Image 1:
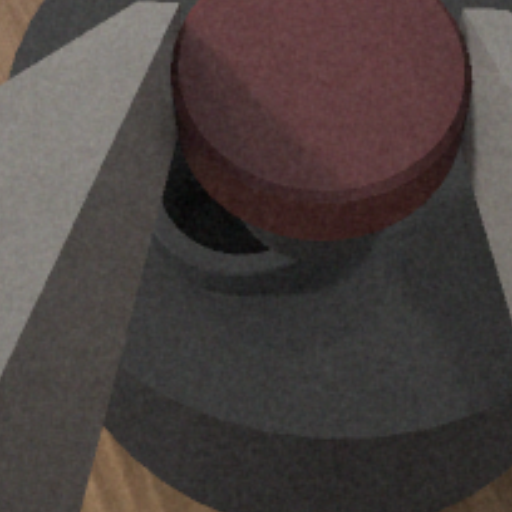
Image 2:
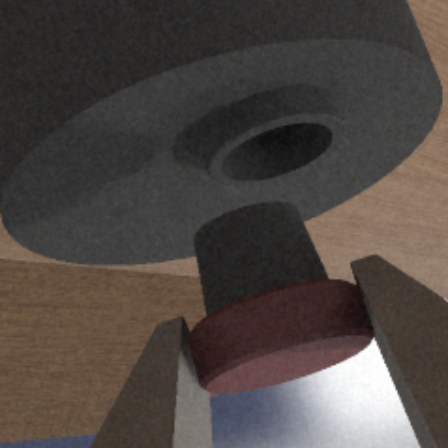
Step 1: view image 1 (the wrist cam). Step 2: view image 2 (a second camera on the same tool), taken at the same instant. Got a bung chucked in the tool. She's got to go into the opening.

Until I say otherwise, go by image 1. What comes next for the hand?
Move the bung 1.05 cm to the left and 1.10 cm away from the viewer. Then guide it straight in.
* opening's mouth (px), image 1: [242, 176]
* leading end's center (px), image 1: [315, 184]
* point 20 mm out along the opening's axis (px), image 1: [238, 107]
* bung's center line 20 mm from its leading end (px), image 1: [318, 107]
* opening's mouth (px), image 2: [277, 153]
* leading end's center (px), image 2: [245, 226]
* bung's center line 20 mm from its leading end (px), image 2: [273, 317]
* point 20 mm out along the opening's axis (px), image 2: [304, 234]
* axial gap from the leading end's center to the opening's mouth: 1.79 cm
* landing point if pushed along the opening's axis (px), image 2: [222, 150]
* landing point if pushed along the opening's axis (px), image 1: [312, 242]
